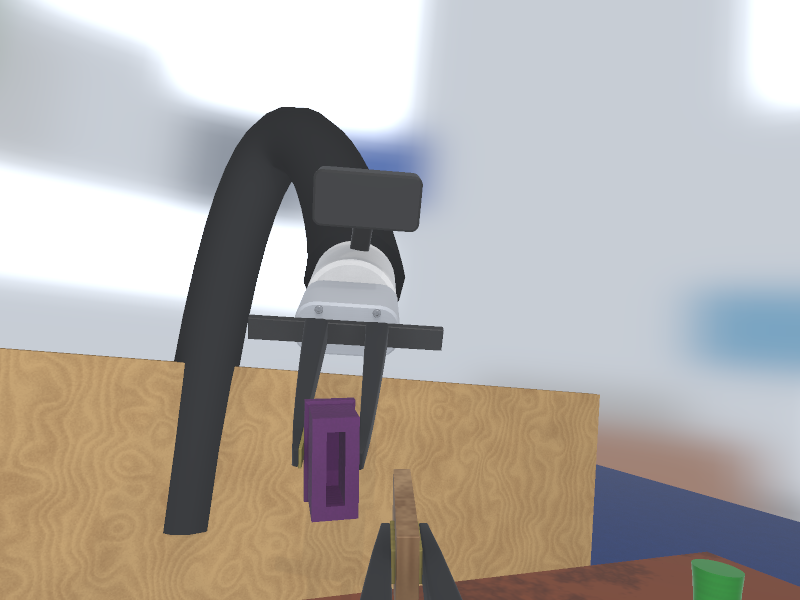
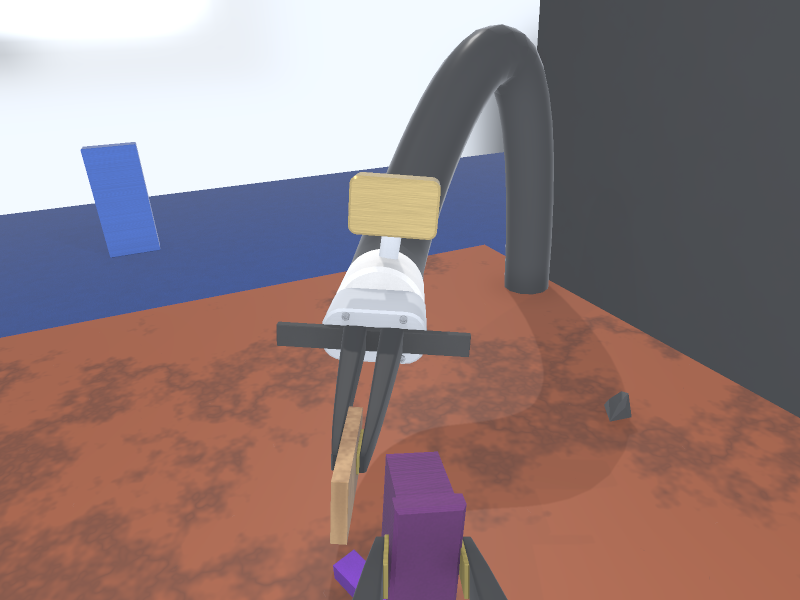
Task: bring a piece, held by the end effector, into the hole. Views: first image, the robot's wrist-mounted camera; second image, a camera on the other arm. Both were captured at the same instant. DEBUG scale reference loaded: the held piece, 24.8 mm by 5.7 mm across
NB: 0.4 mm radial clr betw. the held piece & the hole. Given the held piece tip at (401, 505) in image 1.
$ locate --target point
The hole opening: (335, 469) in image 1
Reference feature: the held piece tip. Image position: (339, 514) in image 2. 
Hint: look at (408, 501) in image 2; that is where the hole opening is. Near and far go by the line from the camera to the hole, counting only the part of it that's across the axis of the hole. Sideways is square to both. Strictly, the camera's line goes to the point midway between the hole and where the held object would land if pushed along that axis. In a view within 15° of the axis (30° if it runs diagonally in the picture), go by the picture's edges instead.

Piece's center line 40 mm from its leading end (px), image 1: (405, 567)
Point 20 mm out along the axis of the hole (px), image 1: (342, 490)
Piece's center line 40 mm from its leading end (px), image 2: (352, 445)
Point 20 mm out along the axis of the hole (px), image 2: (398, 462)
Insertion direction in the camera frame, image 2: [0.16, 0.31, -0.94]
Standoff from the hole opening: 0.9 cm
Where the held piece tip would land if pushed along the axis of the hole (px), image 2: (340, 533)
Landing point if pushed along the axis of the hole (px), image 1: (395, 495)
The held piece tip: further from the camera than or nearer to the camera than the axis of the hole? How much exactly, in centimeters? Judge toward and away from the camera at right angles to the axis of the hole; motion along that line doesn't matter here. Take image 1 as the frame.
Further, 1.8 cm
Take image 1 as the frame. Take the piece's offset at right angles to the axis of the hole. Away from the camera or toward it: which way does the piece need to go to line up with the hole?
toward
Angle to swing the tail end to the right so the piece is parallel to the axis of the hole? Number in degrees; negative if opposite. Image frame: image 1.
10
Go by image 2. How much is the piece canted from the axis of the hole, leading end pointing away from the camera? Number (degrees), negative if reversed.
-2
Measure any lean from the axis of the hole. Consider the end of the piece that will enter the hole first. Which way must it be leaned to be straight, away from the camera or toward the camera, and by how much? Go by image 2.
Away from the camera, 2°
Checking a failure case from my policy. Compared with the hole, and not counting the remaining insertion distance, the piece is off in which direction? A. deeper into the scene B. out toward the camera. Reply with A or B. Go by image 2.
A
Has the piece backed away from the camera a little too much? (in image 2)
Yes
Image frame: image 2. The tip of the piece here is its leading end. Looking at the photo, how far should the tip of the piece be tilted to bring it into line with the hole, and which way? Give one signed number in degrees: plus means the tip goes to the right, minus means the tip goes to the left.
11°
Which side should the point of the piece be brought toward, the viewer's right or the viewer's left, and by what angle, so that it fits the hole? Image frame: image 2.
The viewer's right, 11°
